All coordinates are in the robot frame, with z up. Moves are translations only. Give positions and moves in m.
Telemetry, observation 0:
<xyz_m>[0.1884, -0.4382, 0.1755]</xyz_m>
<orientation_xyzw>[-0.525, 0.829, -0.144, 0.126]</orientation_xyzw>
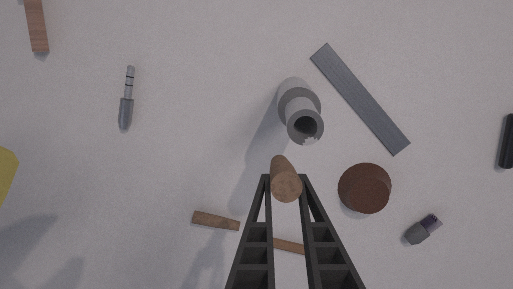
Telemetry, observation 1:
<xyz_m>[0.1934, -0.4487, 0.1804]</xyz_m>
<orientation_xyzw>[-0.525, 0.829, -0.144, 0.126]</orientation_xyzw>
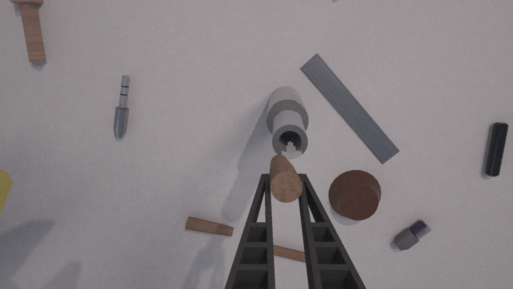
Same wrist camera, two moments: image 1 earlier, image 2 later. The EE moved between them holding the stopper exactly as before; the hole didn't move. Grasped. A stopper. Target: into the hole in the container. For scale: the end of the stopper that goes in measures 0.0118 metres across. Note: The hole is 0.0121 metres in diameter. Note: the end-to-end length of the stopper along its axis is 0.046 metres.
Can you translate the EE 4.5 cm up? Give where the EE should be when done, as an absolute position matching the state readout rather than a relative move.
[0.1934, -0.4487, 0.2254]
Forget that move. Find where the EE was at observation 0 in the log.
[0.1884, -0.4382, 0.1755]
